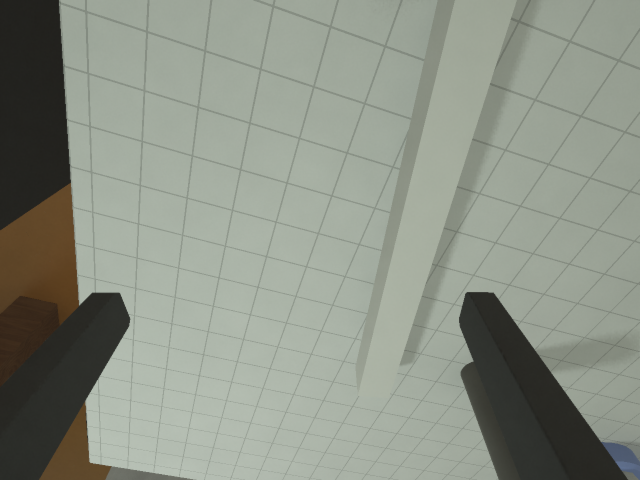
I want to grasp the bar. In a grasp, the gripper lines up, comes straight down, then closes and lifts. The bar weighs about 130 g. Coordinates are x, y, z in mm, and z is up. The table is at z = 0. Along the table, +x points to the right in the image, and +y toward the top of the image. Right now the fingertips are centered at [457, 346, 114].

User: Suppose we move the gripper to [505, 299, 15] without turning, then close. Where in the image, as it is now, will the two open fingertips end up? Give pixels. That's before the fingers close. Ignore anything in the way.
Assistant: [309, 250] and [473, 249]

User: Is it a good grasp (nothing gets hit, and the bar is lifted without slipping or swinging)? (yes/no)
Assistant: yes

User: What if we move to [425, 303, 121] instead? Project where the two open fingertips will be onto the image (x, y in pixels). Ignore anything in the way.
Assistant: [58, 414] and [343, 415]

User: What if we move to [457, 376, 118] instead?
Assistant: [80, 221] and [495, 219]
